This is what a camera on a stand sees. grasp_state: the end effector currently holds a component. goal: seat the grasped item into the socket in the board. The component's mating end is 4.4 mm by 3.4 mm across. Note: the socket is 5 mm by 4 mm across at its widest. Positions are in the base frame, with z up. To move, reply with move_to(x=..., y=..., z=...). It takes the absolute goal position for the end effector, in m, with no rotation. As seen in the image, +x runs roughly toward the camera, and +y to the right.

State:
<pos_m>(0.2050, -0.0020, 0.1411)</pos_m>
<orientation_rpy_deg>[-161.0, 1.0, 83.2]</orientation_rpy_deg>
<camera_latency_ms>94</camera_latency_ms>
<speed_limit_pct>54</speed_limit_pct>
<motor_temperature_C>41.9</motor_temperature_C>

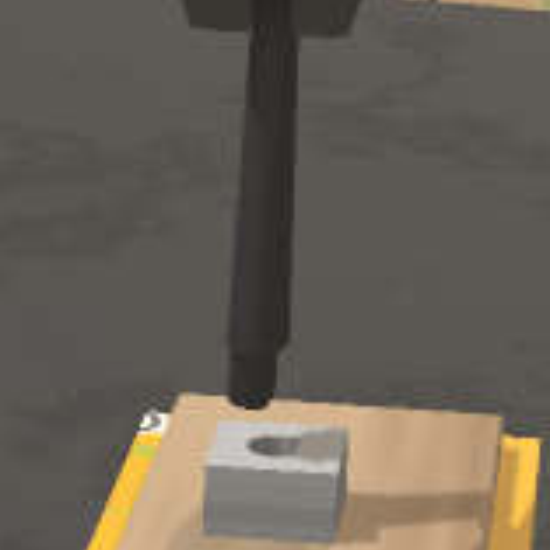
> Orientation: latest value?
[-161.0, 1.0, 83.2]

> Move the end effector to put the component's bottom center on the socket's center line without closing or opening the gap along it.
move_to(x=0.2042, y=0.0000, z=0.1411)
